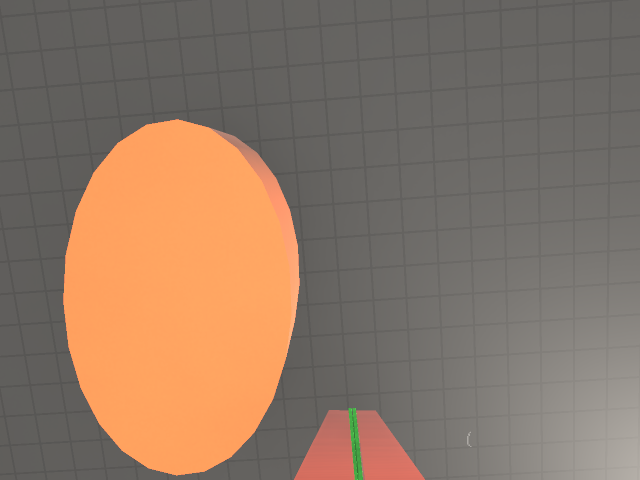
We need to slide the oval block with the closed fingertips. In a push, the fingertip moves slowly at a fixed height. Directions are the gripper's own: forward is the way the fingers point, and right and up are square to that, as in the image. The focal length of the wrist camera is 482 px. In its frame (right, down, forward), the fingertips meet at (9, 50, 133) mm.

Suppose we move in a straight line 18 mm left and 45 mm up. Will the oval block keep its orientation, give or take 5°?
No

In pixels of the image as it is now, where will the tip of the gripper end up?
(283, 262)

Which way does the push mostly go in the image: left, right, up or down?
up

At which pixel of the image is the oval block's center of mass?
(194, 291)

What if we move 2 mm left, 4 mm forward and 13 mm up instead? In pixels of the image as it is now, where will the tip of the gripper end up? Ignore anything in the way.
(345, 371)
